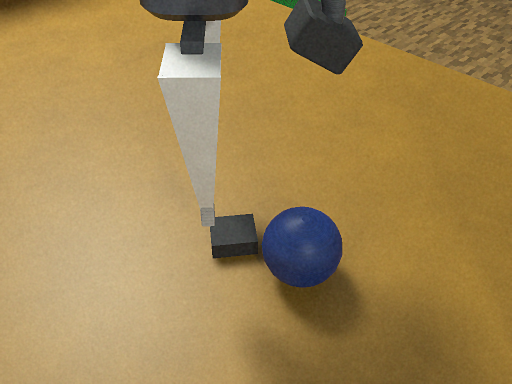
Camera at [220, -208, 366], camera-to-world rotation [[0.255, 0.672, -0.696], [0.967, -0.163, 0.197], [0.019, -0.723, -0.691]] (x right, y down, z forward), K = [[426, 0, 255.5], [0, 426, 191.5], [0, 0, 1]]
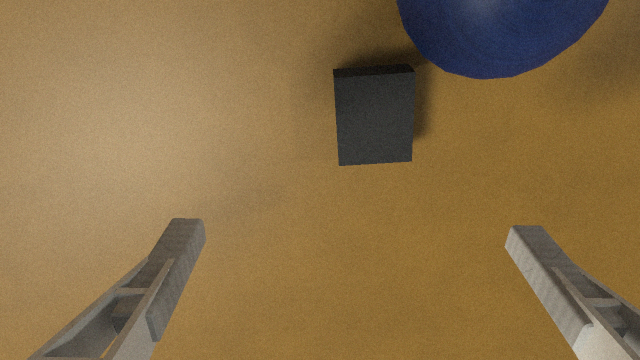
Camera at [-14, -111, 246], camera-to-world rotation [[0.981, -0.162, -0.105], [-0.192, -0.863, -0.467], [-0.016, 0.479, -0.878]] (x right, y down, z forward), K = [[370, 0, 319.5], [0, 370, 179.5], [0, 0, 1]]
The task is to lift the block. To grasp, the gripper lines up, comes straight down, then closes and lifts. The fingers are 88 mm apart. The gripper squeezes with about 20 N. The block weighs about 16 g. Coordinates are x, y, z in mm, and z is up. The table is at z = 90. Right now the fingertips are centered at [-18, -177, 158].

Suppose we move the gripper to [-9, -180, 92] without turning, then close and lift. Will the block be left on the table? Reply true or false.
false

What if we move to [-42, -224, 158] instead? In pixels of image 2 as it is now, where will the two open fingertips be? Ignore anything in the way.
[186, 346] and [430, 351]

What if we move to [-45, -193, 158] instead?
[142, 284] and [416, 290]

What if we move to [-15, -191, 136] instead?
[242, 224] and [485, 229]

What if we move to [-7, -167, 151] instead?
[237, 184] and [536, 190]

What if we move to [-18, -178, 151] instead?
[213, 219] and [496, 225]
